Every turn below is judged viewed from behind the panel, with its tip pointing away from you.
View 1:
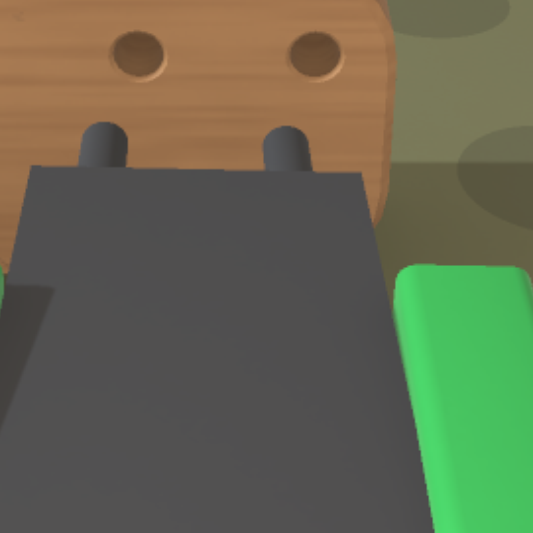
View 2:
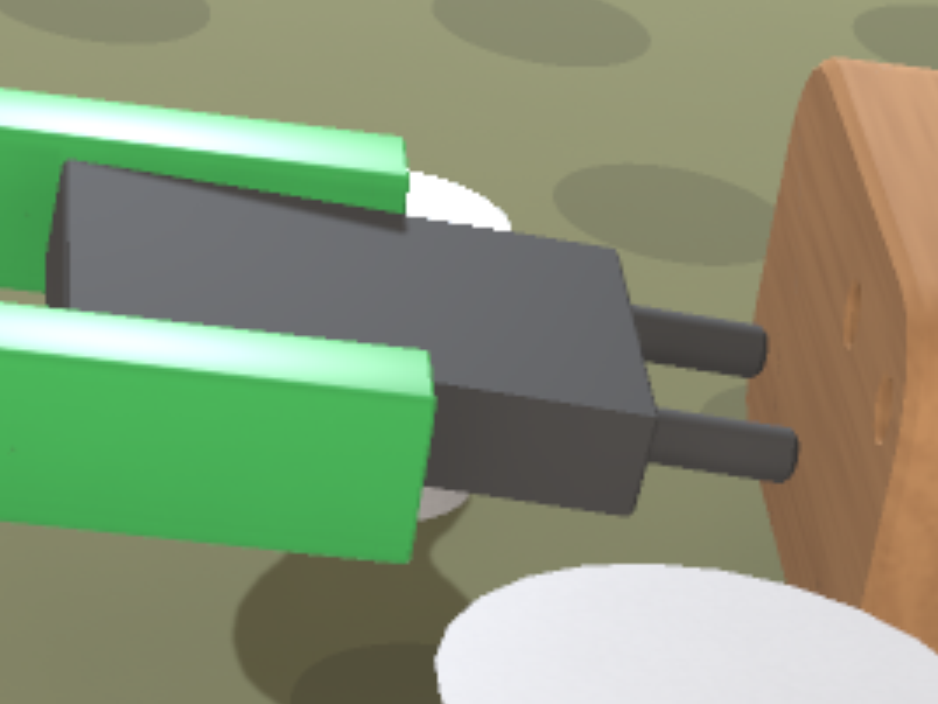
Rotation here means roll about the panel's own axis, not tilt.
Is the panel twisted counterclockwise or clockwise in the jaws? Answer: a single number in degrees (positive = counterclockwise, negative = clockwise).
-1
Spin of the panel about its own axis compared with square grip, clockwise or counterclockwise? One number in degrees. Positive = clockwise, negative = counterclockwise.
1
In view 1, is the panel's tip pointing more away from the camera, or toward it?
away
